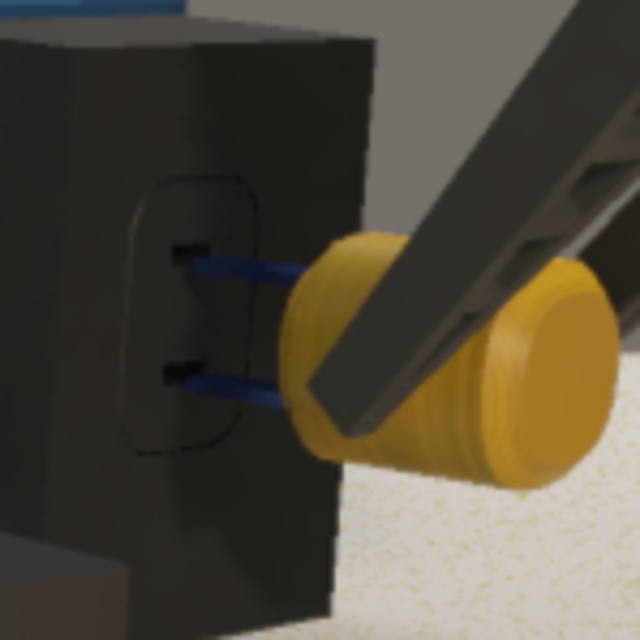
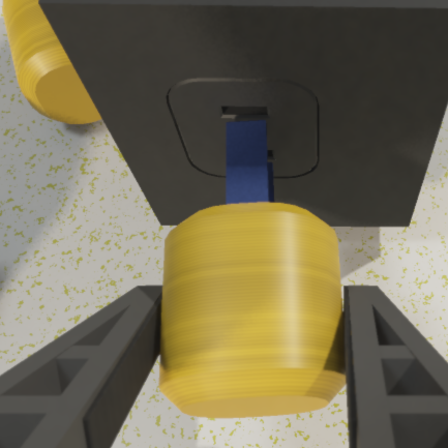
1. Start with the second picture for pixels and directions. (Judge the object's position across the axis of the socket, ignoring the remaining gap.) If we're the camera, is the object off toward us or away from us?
away from us
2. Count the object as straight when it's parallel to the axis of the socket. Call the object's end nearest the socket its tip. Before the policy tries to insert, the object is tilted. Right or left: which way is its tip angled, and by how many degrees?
Left, 4 degrees
